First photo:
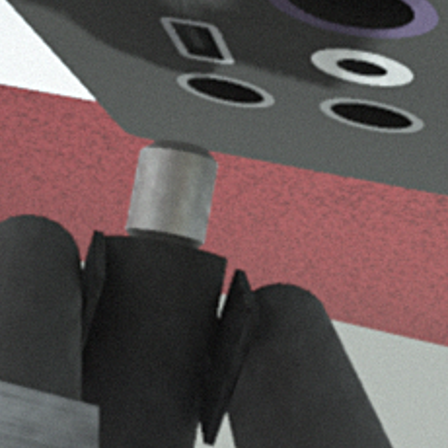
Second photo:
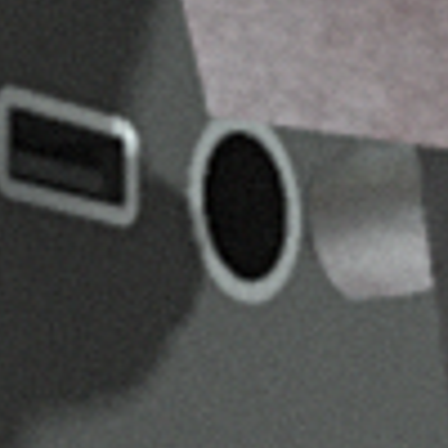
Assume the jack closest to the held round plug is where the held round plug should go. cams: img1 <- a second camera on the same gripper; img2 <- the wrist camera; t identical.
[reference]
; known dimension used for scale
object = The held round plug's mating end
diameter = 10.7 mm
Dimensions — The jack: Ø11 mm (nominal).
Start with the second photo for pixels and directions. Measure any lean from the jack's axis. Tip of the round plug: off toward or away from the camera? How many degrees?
Toward, 2°

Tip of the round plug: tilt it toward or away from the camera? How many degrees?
Away, 2°

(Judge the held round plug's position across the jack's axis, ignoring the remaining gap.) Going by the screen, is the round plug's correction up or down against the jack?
The correction is up on the screen.

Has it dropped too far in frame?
Yes

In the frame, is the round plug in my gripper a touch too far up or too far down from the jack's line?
down

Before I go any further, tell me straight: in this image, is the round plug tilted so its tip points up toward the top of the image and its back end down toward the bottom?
No

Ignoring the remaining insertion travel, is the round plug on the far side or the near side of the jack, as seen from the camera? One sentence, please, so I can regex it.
It is on the near side.

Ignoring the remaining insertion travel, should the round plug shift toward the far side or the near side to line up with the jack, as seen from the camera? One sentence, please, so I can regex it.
It should shift toward the far side.
